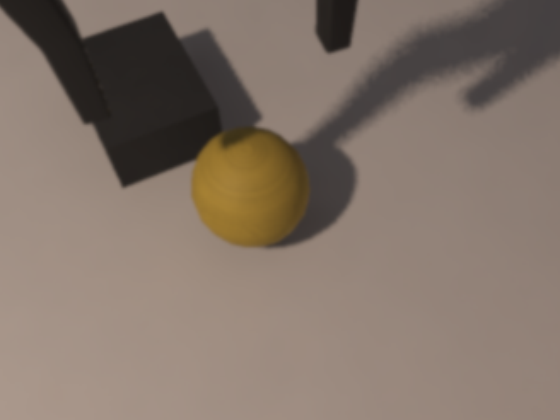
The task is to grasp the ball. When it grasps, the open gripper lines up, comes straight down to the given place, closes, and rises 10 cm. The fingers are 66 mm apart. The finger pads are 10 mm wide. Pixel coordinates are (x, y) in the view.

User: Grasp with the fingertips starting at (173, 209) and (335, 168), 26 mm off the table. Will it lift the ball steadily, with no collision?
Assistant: Yes.
